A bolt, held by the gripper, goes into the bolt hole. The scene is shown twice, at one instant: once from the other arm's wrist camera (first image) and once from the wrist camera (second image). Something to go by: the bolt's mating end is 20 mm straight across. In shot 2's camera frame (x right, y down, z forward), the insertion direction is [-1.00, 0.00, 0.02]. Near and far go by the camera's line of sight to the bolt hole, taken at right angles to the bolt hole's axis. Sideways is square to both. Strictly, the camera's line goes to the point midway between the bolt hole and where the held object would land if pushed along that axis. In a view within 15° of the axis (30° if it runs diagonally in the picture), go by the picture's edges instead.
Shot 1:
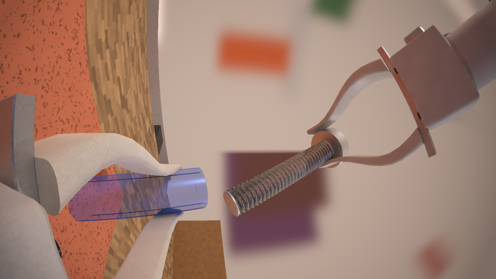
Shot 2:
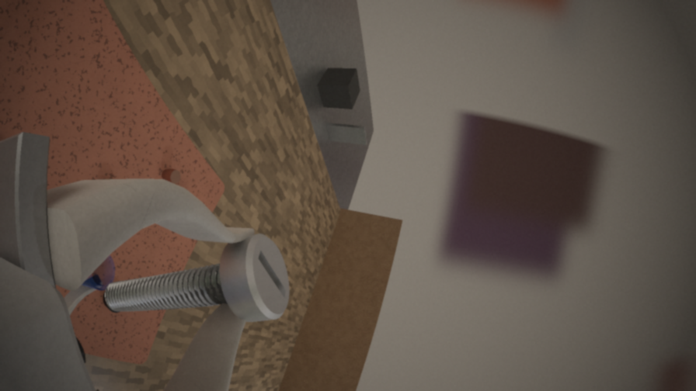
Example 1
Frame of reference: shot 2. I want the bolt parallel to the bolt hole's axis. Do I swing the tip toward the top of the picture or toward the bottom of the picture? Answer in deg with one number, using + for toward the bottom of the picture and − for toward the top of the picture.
-11
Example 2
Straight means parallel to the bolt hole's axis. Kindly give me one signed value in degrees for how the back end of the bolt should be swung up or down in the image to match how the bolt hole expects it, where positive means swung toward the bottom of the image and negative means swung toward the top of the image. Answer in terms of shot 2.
+11°
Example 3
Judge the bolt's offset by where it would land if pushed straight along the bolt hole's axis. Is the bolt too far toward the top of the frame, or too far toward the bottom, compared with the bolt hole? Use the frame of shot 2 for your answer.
Too far toward the bottom
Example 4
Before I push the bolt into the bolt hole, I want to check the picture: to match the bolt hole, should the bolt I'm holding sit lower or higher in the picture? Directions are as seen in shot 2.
higher
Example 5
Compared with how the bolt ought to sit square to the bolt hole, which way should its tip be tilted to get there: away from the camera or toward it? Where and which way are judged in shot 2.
Toward it
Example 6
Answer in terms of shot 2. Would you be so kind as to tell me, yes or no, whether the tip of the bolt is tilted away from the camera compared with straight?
Yes
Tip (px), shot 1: (229, 204)
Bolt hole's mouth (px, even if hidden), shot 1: (201, 187)
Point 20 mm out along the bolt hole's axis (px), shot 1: (227, 183)
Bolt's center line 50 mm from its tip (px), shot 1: (284, 174)
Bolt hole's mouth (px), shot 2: (102, 270)
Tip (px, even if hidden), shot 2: (115, 296)
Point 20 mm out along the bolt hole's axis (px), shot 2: (119, 274)
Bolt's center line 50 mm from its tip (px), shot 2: (161, 292)
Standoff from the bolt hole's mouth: 16.3 mm
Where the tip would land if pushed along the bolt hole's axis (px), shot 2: (101, 292)
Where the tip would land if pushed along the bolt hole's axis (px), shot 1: (207, 208)
